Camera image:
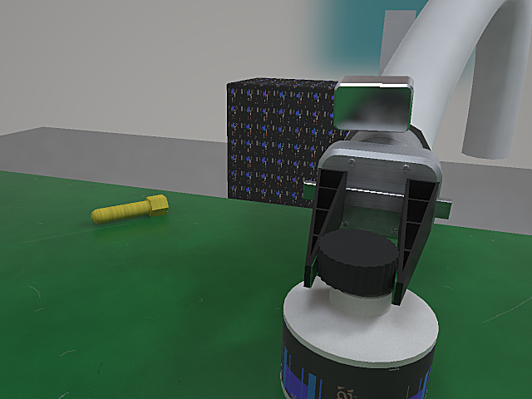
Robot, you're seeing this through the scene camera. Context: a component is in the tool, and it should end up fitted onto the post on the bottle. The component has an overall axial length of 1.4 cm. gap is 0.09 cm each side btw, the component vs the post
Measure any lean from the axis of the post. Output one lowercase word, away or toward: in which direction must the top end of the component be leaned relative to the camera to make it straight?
away

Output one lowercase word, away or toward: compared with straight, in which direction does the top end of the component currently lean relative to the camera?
toward

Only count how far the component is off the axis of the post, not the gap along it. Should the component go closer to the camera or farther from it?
Farther

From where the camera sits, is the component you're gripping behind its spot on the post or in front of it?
In front

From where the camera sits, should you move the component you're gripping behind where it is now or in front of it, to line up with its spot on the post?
Behind

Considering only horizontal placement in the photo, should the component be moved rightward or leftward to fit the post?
It should be moved rightward.

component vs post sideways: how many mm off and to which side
4 mm, left

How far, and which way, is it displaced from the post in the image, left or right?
4 mm left
